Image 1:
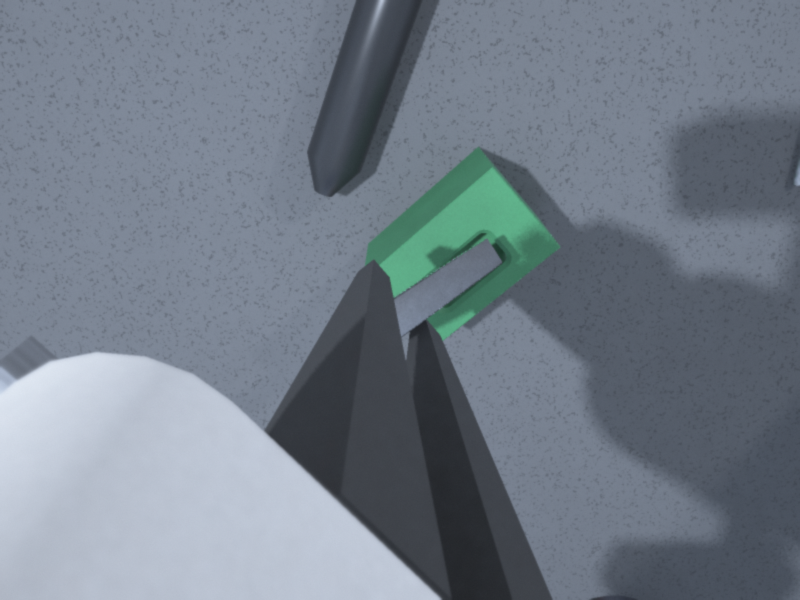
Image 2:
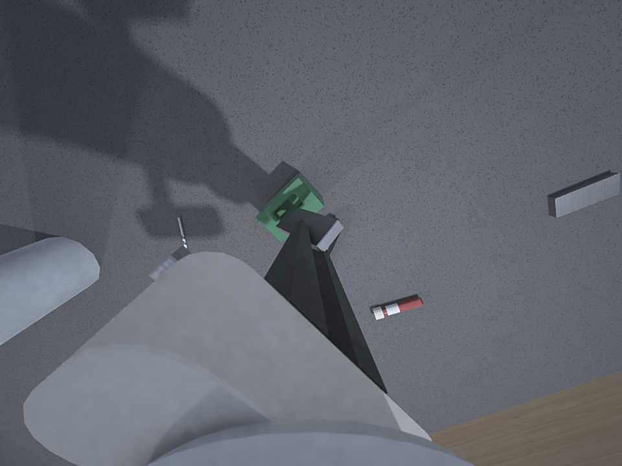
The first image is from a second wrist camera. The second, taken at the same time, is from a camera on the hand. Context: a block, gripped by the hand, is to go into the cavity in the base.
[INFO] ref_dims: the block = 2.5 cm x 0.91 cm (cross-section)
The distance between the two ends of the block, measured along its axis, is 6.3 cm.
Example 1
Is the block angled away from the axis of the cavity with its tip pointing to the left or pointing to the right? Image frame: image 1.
right

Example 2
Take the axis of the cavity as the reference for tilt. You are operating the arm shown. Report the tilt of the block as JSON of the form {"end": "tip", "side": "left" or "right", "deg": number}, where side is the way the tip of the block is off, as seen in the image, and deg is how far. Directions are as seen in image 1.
{"end": "tip", "side": "right", "deg": 34}

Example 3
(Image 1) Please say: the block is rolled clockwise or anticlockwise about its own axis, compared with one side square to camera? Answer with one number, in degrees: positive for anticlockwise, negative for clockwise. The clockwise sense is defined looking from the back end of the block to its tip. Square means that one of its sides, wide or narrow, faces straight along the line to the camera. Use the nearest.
-3

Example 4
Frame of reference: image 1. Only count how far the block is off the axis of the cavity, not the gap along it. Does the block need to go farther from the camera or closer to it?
Farther from the camera, by 6.1 mm.

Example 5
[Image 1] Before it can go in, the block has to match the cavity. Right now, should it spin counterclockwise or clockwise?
counterclockwise

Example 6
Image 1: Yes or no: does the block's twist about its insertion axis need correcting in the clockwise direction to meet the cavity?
No
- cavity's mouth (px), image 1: (464, 272)
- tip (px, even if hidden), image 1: (467, 266)
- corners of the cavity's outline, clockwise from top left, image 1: (419, 285), (485, 230), (510, 259), (444, 312)
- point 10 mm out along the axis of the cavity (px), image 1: (467, 283)
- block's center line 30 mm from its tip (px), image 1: (416, 302)
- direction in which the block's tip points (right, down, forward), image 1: [0.57, -0.38, 0.73]
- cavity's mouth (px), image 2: (287, 208)
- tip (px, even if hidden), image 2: (287, 219)
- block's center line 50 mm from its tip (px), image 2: (319, 232)
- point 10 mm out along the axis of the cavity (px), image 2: (286, 211)
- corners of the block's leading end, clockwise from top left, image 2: (293, 206), (298, 212), (281, 231), (276, 225)
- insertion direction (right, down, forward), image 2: [0.00, -0.38, 0.93]
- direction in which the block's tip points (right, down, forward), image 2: [-0.57, -0.25, 0.78]
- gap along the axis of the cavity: 1.17 cm
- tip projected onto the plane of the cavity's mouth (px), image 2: (288, 215)
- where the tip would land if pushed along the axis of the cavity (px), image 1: (464, 255)
